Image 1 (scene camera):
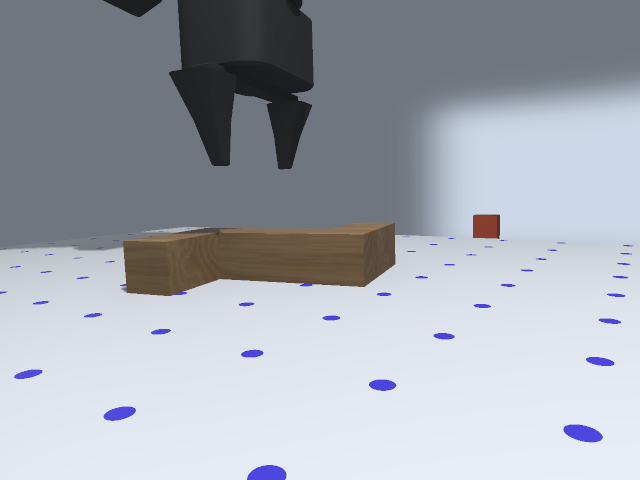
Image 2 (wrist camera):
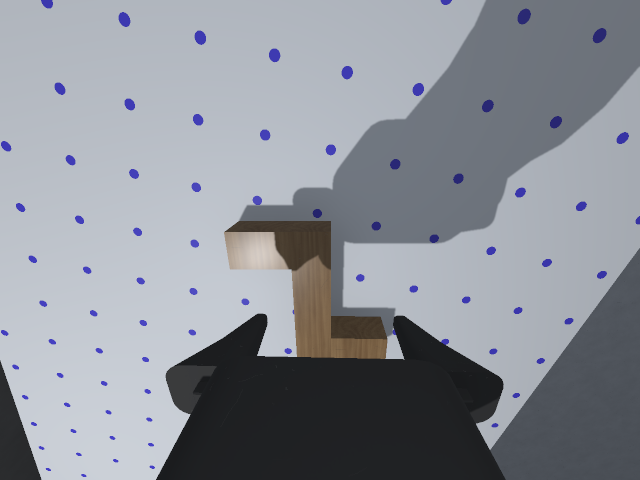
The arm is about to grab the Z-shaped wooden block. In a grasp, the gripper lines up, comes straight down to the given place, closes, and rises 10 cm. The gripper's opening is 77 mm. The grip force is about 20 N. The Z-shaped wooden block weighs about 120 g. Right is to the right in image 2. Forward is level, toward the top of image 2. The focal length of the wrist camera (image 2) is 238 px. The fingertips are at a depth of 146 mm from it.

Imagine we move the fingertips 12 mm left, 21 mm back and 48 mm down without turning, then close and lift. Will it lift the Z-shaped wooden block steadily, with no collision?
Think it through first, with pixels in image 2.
Open fingertips: [268, 302] and [361, 303]
Their height above the table: 22 mm
Way in: clear.
The fingers overlap it by 7 mm from their tips.
Width at the pads: 29 mm
Once gripped, the pads press on it head-on.
Weight: about 120 g
Center of mass: [313, 295], 3 mm horizontally from the middle of where it's gripped
The pads can hold that.
Answer: Yes

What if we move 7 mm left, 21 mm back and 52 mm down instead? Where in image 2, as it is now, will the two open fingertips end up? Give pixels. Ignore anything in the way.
[276, 299] and [367, 300]

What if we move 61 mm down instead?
[284, 272] and [375, 273]
